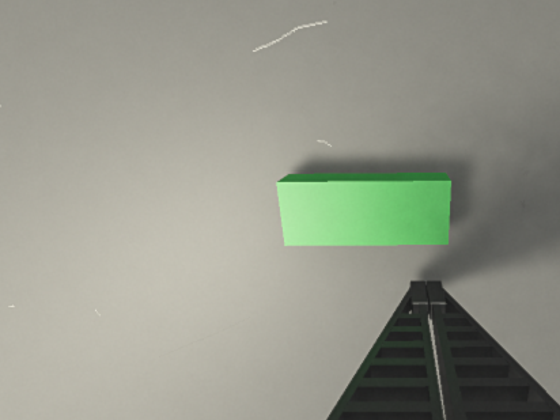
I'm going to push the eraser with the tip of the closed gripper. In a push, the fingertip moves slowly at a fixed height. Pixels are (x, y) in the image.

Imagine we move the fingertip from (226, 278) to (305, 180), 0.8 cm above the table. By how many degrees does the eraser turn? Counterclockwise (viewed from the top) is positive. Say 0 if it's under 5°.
-21
